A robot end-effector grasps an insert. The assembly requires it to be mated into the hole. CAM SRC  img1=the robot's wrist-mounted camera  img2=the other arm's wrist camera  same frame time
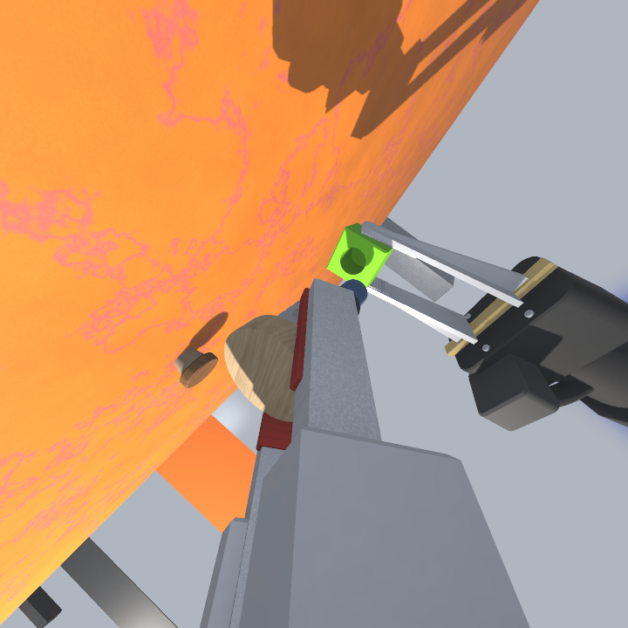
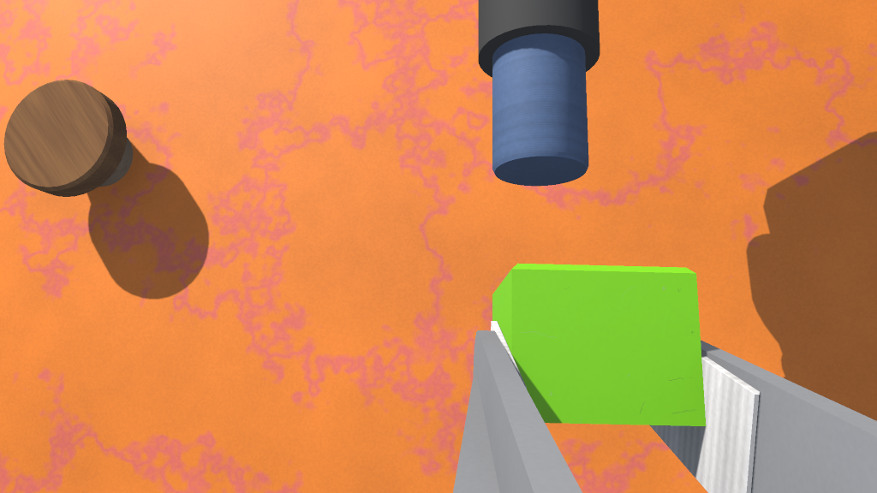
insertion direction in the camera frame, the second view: [-0.02, 0.98, -0.21]
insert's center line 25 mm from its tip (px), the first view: (338, 308)
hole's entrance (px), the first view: (352, 261)
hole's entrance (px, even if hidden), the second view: (576, 279)
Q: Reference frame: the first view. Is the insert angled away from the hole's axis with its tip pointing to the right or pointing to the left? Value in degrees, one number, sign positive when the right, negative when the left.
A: 1
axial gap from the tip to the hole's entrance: 16.6 mm
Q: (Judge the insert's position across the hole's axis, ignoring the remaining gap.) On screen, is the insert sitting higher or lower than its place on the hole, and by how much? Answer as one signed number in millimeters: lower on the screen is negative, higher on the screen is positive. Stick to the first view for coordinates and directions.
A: -13.7 mm
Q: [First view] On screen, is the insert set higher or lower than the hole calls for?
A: lower
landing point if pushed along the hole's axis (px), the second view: (541, 265)
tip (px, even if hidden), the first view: (354, 292)
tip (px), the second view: (540, 172)
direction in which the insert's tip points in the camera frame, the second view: [-0.02, 0.98, -0.22]
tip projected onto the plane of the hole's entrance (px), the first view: (363, 283)
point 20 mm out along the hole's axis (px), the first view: (340, 269)
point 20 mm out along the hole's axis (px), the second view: (574, 178)
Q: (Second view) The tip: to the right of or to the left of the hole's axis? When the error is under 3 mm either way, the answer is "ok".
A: left
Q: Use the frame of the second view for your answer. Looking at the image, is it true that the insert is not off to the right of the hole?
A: Yes
